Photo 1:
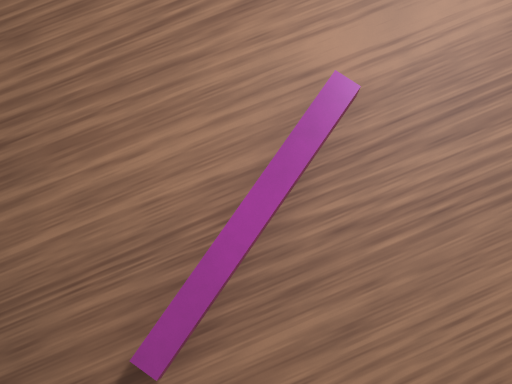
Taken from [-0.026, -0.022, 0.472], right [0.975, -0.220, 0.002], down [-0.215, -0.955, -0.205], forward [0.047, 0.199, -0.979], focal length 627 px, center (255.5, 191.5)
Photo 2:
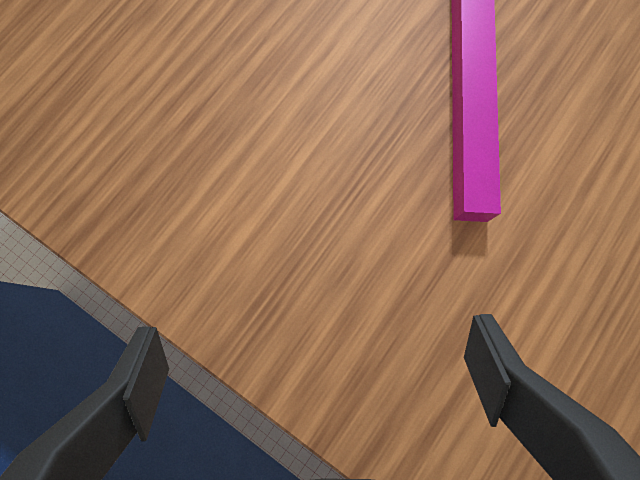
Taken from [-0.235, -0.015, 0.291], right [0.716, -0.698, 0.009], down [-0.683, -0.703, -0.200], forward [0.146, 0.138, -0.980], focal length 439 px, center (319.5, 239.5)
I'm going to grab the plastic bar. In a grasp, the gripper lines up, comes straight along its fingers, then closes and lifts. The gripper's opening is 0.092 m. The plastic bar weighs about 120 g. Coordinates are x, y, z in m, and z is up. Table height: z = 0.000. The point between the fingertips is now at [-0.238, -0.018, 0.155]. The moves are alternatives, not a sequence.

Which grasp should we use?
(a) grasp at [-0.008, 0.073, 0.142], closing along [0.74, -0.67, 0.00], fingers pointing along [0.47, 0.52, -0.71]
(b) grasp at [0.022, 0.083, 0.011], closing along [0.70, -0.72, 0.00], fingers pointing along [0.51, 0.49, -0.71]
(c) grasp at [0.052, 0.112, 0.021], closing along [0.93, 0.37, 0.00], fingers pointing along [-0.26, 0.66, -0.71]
(b)
